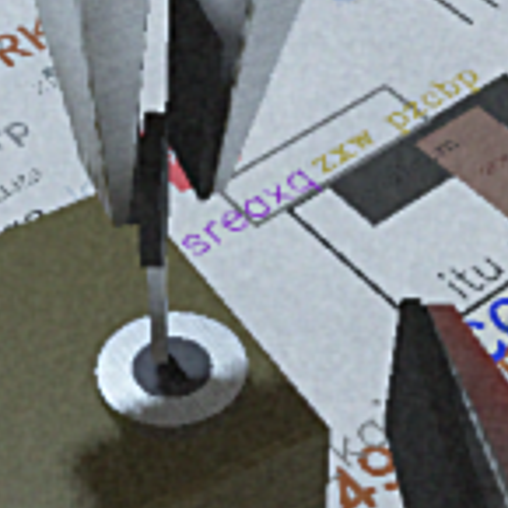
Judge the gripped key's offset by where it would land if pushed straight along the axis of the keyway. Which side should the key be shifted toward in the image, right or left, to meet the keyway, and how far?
Right, 2 mm
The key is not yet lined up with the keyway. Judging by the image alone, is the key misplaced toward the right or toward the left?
Toward the left
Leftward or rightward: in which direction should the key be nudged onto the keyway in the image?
Rightward
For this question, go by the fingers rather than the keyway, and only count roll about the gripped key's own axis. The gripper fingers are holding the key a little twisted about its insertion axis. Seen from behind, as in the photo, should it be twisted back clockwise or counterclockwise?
Counterclockwise
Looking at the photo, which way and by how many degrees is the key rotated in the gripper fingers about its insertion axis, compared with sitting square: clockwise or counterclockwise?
clockwise, 26.3°
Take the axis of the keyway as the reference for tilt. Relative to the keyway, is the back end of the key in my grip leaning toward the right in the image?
Yes
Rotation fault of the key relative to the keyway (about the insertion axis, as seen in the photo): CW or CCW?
CW
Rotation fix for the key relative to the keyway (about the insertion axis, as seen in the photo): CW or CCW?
CCW
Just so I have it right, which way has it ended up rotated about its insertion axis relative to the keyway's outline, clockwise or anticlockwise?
Clockwise
